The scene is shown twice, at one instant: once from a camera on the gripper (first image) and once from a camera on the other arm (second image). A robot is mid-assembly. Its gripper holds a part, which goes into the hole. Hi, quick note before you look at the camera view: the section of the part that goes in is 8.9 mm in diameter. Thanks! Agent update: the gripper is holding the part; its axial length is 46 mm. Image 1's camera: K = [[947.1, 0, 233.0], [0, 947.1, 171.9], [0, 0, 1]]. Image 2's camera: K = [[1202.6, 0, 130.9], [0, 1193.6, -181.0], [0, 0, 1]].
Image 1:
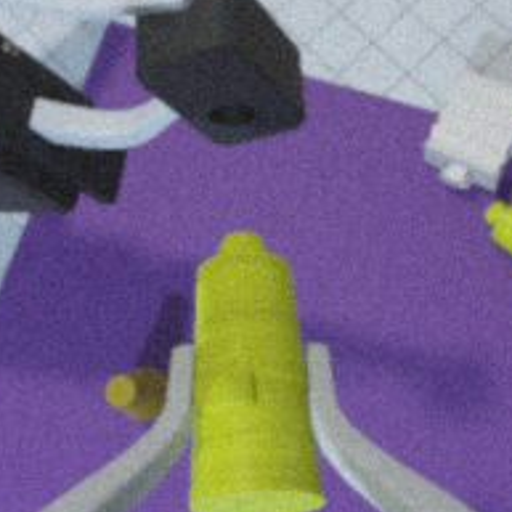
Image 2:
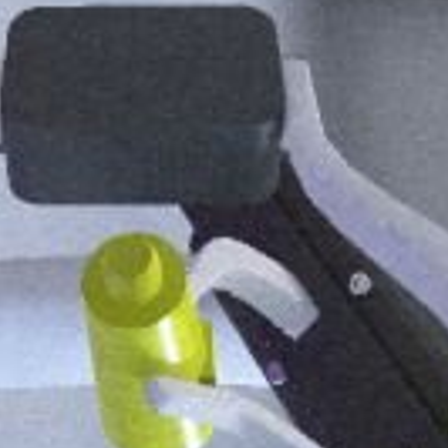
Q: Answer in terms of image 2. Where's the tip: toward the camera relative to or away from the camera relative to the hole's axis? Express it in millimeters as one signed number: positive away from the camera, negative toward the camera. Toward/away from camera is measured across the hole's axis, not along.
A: 2.5
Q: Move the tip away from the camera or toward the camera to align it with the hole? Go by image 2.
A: Toward
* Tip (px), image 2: (129, 257)
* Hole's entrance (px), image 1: (232, 117)
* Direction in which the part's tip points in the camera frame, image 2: [-0.11, -0.79, -0.61]
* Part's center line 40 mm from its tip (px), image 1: (255, 466)
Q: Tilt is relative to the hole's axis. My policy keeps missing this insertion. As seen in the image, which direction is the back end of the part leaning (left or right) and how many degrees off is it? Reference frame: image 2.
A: Right, 6 degrees
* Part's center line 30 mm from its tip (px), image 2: (149, 357)
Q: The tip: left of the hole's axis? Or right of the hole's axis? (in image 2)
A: Right
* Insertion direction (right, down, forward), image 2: [-0.01, -0.82, -0.57]
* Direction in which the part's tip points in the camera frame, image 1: [-0.05, -0.86, 0.52]
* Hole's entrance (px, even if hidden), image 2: (98, 151)
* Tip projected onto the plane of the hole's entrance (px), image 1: (235, 105)
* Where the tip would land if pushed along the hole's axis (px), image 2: (127, 136)
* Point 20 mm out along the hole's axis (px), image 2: (101, 241)
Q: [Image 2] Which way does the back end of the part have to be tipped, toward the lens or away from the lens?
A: Toward the lens
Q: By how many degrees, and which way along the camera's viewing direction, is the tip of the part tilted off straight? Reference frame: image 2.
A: 3° toward the camera
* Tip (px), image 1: (242, 240)
